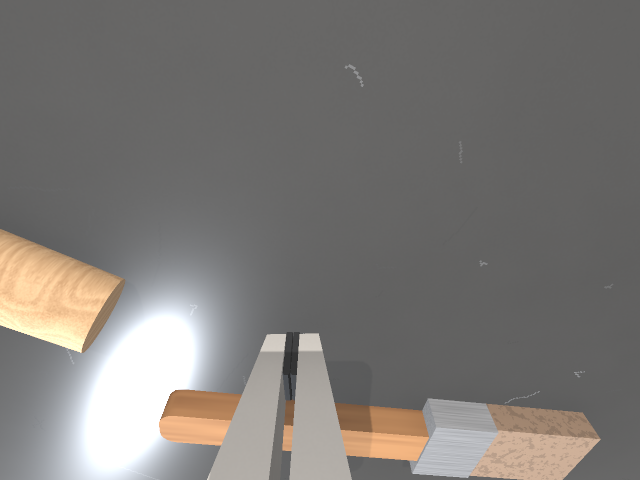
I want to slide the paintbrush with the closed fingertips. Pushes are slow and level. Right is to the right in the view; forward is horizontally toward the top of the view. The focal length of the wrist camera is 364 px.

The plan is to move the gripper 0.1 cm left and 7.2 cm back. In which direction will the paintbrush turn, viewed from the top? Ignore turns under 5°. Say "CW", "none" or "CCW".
CCW

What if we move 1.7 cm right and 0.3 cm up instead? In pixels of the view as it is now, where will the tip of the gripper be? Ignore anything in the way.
(342, 350)
